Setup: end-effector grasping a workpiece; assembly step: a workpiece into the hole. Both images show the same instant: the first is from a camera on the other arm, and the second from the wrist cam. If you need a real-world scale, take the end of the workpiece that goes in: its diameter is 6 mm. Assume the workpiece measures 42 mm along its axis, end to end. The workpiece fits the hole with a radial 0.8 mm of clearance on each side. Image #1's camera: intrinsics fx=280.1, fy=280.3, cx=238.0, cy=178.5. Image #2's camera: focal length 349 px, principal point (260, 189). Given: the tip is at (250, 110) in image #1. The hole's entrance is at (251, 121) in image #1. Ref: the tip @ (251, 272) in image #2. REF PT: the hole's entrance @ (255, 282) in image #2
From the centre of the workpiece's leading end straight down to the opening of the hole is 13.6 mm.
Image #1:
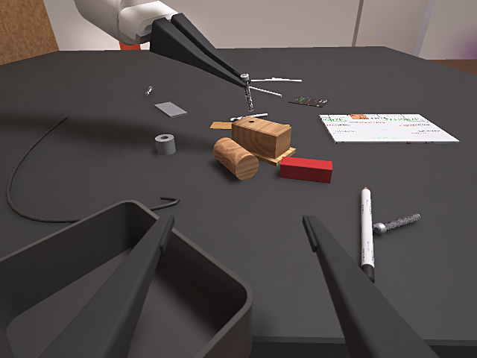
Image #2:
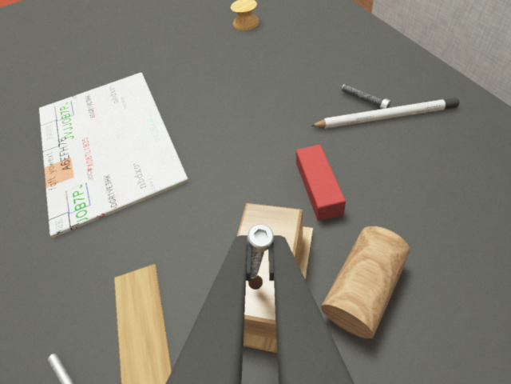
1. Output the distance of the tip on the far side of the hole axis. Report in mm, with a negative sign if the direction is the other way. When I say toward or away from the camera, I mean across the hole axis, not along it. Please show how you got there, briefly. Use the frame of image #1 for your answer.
Image #1: tip at (250, 110), hole at (251, 121)
Image #2: tip at (251, 272), hole at (255, 282)
Let g be the gap along the axis, d the offset away from image #1's camera, and s the offset to the right in image #1
s ≈ -0.6 mm
In image #1 it looks 12.9 mm out along the axis: 0.94 g + 0.35 d = 12.9
In image #2 it looks -0.3 mm across the axis (right is positive): -0.99 d - 0.14 s = -0.3
Solving: g = 13.6 mm, d = 0.4 mm
So: 0.4

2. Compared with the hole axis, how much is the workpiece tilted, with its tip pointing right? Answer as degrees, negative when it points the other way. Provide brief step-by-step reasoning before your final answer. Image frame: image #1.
Tip at (250, 110)
30 mm back along its center line: (246, 85)
If it were straight, that would be at (250, 84)
The difference has a component of 4.7 px left
At about 0.9 px/mm, that's 4.7 / 0.9 = 5.2 mm
Its upper end leans asin(5.2 / 30) = 10° that way, so its tip points right
So: 10

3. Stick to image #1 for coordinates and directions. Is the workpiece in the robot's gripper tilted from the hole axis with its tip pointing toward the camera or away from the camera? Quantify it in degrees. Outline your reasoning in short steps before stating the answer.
If it were straight, the workpiece would be seen about 72° from end-on
It's seen about 64° from end-on
Its upper end leans 72 - 64 = 8° toward the camera, so its tip points away from the camera
So: Away, 8°
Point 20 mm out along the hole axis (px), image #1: (251, 105)
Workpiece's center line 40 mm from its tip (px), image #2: (260, 237)
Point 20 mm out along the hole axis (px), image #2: (250, 264)
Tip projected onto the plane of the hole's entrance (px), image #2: (255, 283)
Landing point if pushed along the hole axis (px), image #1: (250, 121)
